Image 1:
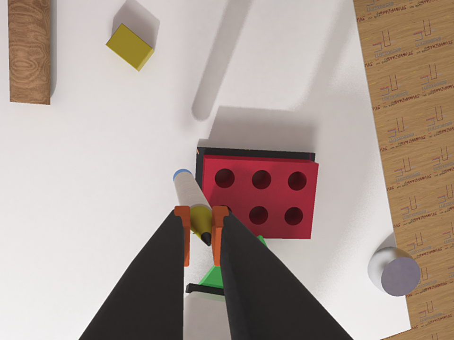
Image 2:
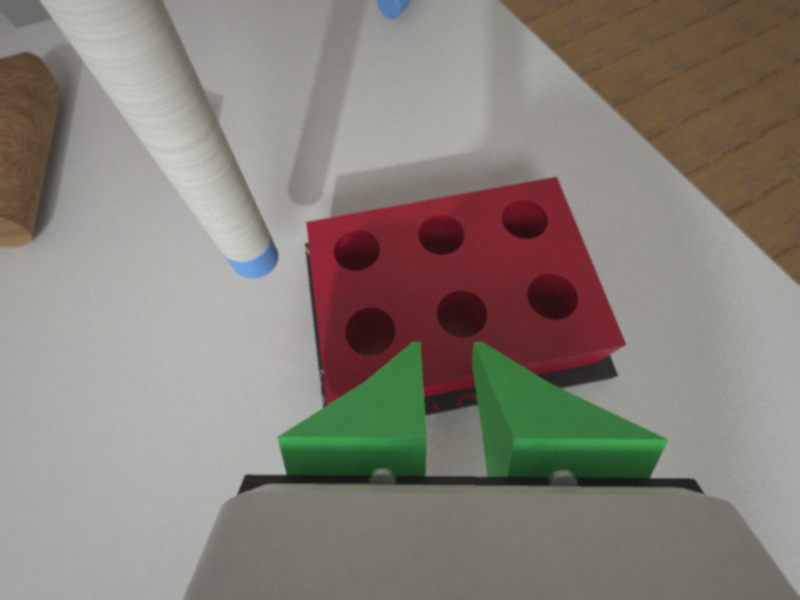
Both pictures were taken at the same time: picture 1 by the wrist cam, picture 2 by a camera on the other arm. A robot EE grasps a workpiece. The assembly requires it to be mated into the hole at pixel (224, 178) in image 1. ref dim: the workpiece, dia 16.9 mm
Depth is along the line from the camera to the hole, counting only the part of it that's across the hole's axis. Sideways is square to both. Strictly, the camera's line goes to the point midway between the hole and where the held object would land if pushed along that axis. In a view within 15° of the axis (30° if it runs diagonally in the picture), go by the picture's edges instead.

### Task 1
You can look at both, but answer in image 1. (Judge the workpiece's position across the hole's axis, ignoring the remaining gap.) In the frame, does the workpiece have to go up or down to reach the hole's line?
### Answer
It has to go down in the frame.
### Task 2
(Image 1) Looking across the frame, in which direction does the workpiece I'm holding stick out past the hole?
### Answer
To the left.
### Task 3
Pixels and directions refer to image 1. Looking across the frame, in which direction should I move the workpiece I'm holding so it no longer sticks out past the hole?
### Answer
To the right.
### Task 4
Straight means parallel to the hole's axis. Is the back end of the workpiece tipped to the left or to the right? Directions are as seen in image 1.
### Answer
right
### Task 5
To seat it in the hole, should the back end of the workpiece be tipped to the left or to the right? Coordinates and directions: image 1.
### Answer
left
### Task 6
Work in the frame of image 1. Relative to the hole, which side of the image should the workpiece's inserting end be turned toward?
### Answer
Right
